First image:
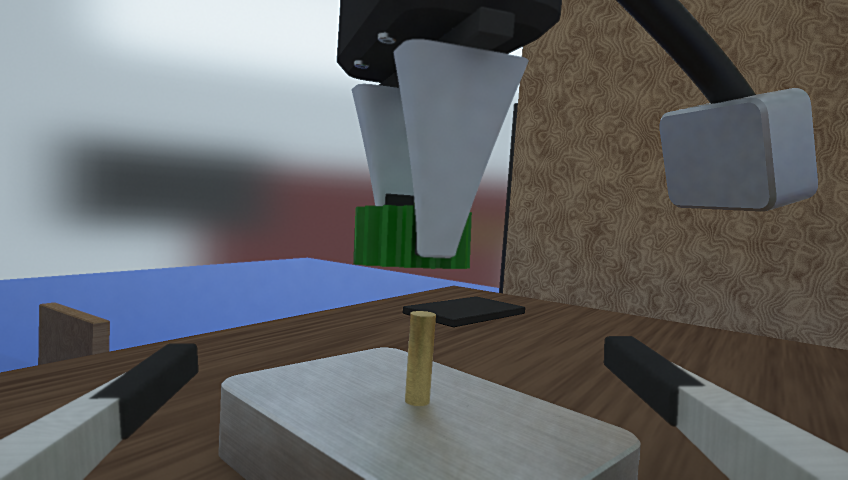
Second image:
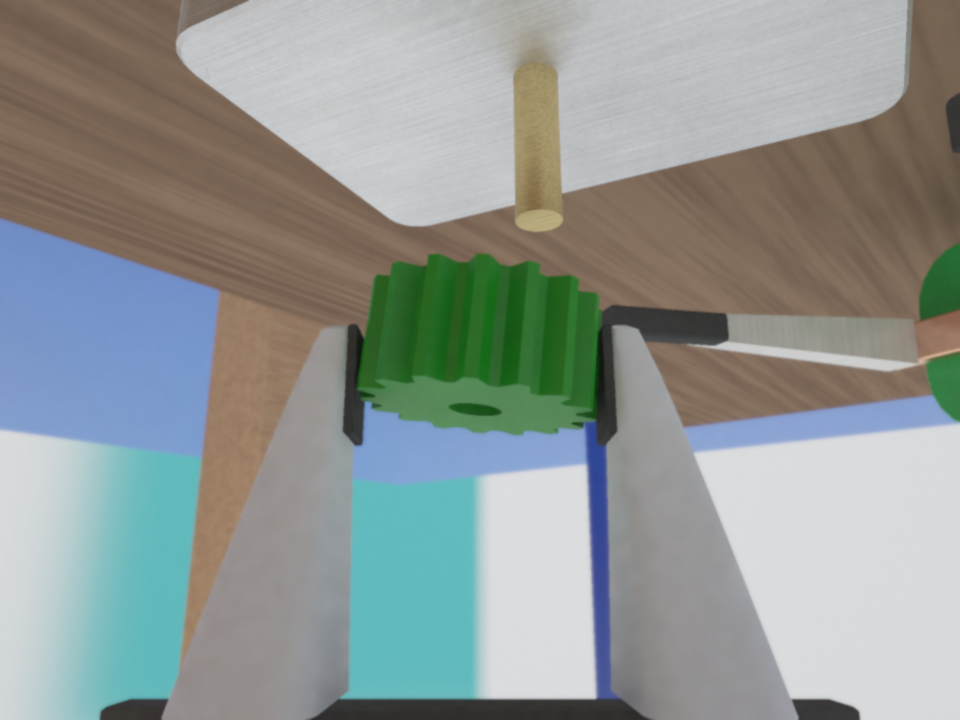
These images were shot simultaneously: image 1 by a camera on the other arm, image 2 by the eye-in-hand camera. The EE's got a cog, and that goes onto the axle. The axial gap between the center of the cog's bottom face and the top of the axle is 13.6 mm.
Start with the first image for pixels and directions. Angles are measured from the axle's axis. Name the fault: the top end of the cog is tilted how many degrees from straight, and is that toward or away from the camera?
5.5 degrees away from the camera

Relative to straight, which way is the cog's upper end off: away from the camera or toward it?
Its upper end is off away from the camera.

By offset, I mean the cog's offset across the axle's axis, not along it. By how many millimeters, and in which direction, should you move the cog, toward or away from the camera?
7.6 mm toward the camera

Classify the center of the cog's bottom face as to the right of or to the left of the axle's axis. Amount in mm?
left, 4.8 mm

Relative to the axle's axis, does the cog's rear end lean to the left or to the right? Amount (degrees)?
left, 1.6°

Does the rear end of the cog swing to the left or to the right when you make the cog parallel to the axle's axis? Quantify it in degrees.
right, 1.6°
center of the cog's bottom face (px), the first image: (411, 266)
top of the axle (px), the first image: (423, 313)
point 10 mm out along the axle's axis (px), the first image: (425, 281)
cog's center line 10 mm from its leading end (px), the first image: (412, 235)
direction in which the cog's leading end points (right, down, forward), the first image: [-0.04, 1.00, -0.02]
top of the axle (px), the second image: (538, 220)
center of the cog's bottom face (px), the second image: (486, 302)
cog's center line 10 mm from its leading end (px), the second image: (480, 360)
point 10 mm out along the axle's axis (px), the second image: (540, 276)
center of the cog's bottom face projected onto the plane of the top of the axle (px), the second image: (486, 226)
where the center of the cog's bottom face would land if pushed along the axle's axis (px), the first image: (408, 307)
